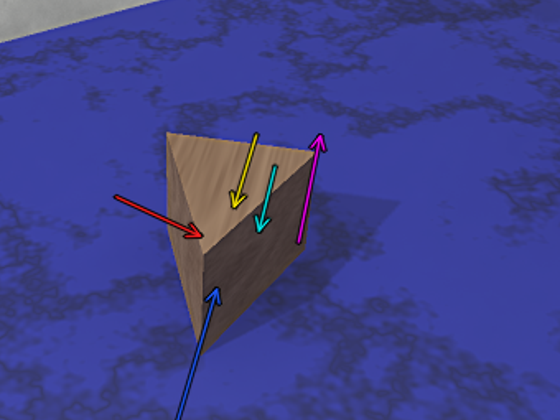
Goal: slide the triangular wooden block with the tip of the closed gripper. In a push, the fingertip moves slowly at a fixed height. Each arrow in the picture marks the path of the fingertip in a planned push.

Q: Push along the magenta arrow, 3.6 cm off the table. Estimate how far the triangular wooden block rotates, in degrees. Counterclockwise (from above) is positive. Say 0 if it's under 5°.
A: 19
